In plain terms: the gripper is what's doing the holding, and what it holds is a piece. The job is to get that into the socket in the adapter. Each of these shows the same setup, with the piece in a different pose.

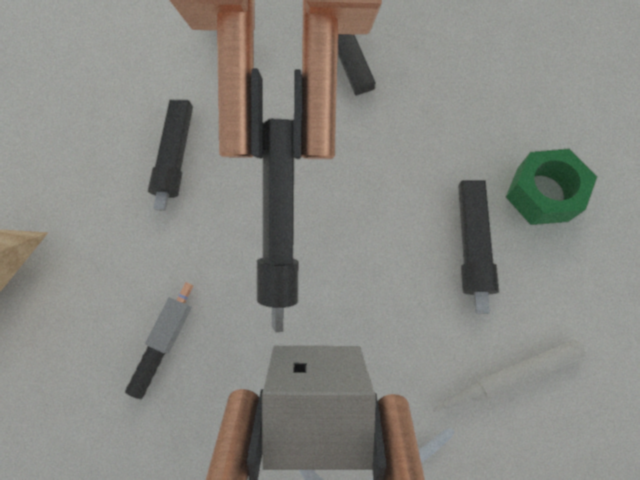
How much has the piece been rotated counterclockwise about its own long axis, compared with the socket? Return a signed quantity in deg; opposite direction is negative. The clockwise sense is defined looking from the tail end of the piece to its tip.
17
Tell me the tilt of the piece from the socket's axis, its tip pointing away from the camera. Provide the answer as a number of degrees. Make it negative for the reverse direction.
0
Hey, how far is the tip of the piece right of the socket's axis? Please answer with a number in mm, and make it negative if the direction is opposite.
-7.2
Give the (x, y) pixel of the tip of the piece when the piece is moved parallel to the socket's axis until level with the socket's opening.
(277, 356)
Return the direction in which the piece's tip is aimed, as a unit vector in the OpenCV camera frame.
[-0.02, 0.99, 0.14]
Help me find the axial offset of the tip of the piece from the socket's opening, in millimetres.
9.3

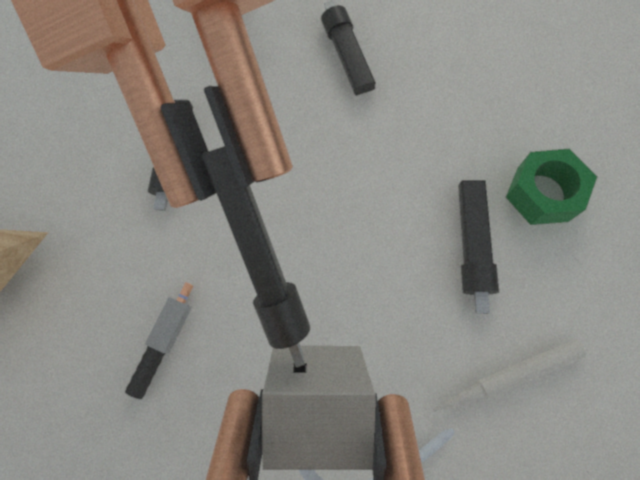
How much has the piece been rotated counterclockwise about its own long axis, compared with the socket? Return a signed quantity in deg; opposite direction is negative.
3
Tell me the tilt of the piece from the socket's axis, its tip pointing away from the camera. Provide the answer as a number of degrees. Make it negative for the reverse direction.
7
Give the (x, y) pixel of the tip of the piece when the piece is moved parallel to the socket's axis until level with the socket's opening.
(299, 372)
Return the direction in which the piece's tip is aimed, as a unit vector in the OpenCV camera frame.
[0.31, 0.91, 0.26]
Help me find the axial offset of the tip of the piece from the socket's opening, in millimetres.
3.7

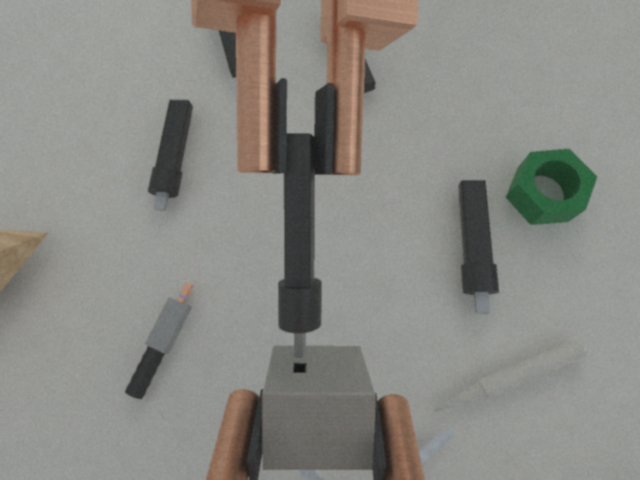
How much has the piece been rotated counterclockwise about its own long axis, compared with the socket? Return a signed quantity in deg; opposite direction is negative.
-7
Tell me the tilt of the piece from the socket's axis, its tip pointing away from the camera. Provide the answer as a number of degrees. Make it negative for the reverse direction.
0
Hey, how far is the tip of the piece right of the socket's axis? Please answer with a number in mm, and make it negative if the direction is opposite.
0.0
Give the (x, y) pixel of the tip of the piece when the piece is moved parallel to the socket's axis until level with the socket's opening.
(299, 367)
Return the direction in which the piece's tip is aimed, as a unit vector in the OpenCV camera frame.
[-0.01, 0.99, 0.14]
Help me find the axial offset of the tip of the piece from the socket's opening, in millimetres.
4.4

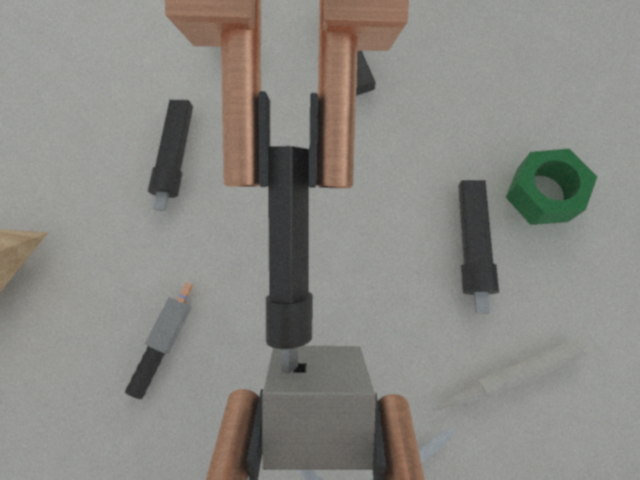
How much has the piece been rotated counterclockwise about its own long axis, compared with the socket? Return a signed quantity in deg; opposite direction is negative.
-26
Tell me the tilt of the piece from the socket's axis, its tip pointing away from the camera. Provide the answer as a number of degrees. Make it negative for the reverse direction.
0
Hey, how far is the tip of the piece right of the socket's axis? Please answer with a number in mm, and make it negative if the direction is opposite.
-3.1
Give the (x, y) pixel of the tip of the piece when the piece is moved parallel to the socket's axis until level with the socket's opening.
(289, 371)
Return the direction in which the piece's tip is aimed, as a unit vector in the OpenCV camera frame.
[-0.01, 0.99, 0.14]
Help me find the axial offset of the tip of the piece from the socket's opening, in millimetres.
0.7

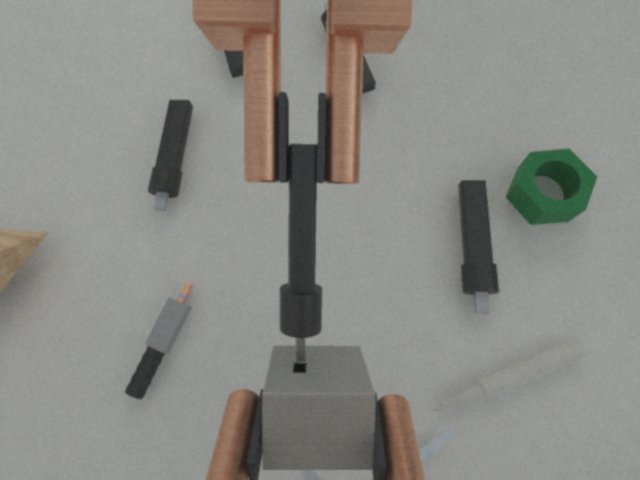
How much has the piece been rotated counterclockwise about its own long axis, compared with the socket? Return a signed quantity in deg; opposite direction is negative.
5
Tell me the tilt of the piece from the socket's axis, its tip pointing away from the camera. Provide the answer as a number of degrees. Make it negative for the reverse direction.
0
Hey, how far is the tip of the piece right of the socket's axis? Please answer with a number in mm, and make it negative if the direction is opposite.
0.1
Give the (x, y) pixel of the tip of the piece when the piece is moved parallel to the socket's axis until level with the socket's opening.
(300, 363)
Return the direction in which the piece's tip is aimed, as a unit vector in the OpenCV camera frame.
[-0.02, 0.99, 0.14]
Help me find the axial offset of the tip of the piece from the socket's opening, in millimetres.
1.9

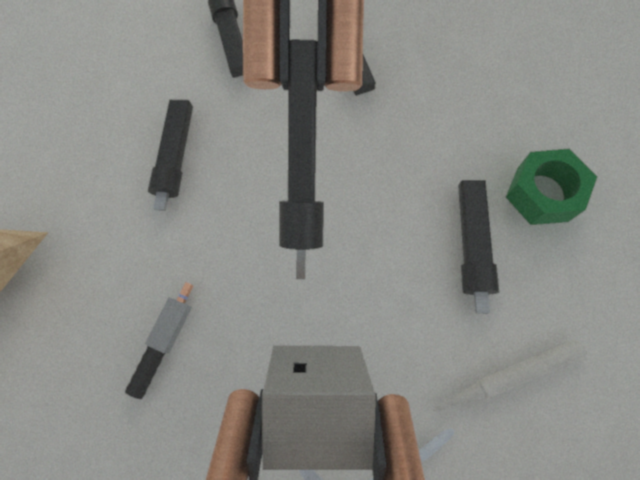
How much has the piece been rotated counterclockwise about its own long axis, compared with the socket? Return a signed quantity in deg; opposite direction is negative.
0
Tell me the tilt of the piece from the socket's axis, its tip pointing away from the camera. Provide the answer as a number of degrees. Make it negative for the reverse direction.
0
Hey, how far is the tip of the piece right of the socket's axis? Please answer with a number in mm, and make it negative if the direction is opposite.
0.0
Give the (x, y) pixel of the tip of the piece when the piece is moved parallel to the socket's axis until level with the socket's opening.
(299, 367)
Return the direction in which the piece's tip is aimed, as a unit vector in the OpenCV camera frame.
[-0.02, 0.99, 0.14]
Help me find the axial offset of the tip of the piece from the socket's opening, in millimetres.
28.5

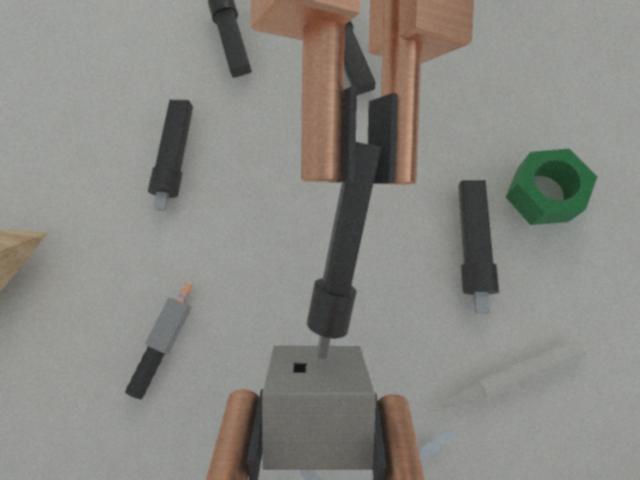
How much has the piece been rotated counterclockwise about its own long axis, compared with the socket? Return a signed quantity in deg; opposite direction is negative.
1
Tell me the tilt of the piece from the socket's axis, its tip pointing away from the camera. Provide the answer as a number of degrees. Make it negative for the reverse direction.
4
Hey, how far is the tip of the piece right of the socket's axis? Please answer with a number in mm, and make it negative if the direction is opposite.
6.6
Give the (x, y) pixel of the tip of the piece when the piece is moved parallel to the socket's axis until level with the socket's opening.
(321, 364)
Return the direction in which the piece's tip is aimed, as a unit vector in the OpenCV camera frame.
[-0.19, 0.96, 0.21]
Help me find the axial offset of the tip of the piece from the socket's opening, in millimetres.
3.3
